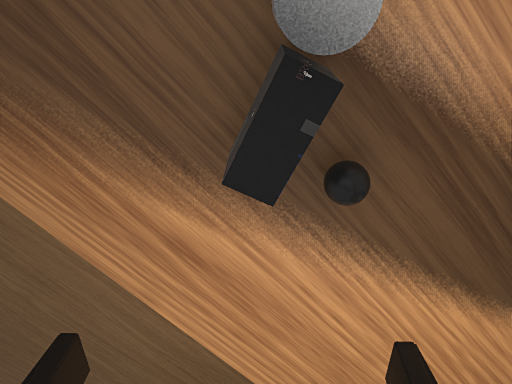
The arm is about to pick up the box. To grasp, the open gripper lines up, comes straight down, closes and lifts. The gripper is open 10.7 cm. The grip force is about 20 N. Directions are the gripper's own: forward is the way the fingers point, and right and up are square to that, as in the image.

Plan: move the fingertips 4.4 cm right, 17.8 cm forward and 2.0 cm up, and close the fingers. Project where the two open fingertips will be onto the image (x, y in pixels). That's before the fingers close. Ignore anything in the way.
(240, 138) and (380, 139)

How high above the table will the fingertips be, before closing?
3.7 cm

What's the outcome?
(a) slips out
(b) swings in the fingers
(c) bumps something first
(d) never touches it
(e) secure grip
c

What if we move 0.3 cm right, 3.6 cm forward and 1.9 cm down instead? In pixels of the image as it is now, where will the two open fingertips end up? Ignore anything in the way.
(136, 314) and (365, 319)
